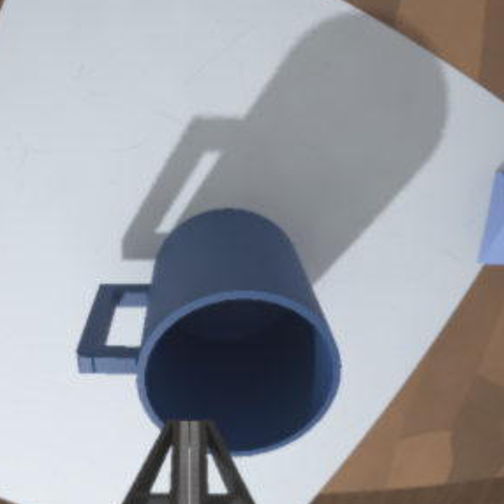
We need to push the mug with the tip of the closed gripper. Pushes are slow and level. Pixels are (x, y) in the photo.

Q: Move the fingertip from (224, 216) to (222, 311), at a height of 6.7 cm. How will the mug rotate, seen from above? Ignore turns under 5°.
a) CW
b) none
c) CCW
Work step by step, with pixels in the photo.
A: In the photo, it goes mostly down.
The center of mass is at (219, 315). Projected to the push's height, it's at (221, 338).
The push's line passes through the center of mass.
Pushing down, through the center of mass, slides it with almost no turn.
Answer: b
